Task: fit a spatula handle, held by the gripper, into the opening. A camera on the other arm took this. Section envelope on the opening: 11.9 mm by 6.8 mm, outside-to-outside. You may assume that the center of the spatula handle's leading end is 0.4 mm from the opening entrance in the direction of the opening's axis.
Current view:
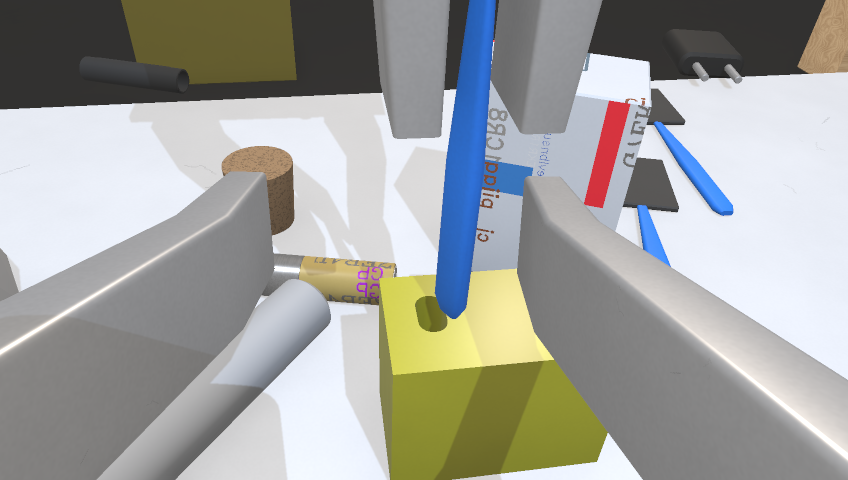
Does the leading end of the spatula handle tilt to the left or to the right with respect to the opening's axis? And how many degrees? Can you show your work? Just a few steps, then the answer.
Leading end at [449, 311]
50 mm back along its center line: [470, 116]
If it were straight, that would be at [467, 116]
The difference has a component of 2.8 px to the right
At about 5.45 px/mm, that's 2.8 / 5.45 = 0.5 mm
Its back end leans asin(0.5 / 50) = 1° that way, so its leading end points to the left
=> Left, 1°
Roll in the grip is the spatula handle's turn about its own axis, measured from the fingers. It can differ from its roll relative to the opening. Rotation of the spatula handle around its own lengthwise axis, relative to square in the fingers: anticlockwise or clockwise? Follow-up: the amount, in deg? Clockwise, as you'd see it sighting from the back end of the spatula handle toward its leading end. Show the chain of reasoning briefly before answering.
Across its leading end, its midline runs from [441, 305] to [456, 318]
Square in the fingers, that would run from [447, 303] to [451, 319]
So it's rolled about 31° anticlockwise
=> Anticlockwise, 31°
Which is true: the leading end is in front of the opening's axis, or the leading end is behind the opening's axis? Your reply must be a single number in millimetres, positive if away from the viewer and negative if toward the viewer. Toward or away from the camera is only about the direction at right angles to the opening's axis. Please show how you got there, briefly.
Leading end at [449, 311], opening at [431, 313]
Gap along the axis ≈ 0.4 mm
Pushed straight in, it lands at [449, 312]
Its miss has a component of 2.0 px away from the viewer
Scale that way ≈ 3.04 px/mm
Offset = 2.0 / 3.04 = 0.7 mm
=> 0.7
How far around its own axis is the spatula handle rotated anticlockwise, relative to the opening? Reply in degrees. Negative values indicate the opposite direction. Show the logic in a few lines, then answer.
Across its leading end, its midline runs from [441, 305] to [456, 318]
Matched to the opening, that would run from [447, 303] to [451, 319]
So it's rolled about 31° anticlockwise
=> 31
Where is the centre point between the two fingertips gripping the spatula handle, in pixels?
[467, 104]
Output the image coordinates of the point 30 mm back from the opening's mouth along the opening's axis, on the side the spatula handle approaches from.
[438, 207]
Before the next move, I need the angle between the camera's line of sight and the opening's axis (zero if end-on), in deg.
45°
